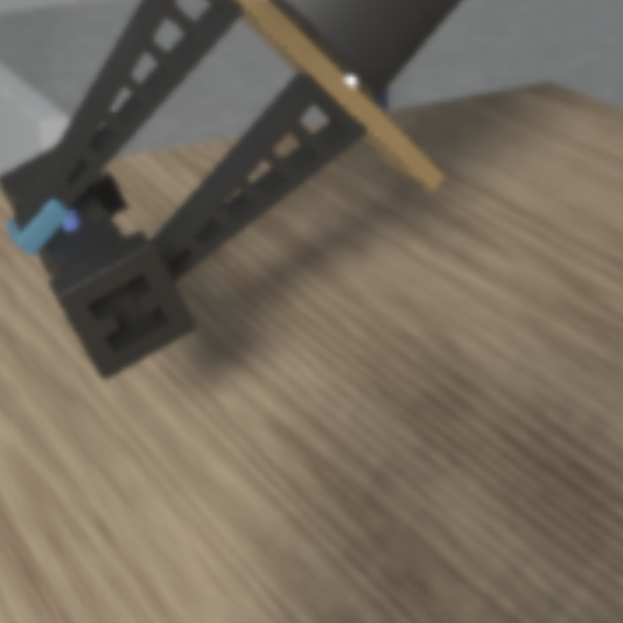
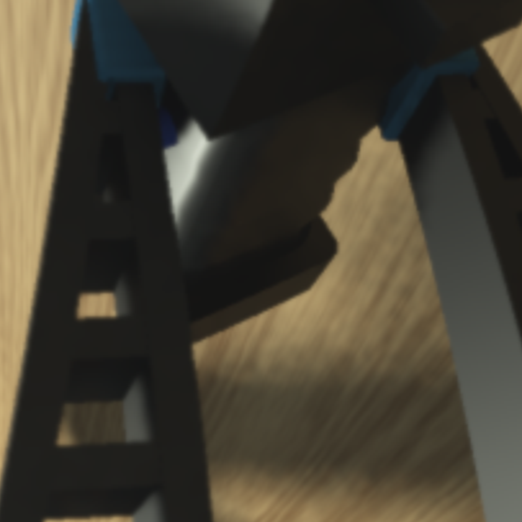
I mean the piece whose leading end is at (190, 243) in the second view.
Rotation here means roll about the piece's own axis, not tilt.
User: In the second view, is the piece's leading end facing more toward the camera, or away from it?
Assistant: Away
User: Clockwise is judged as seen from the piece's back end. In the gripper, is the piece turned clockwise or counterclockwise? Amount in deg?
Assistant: 21° counterclockwise
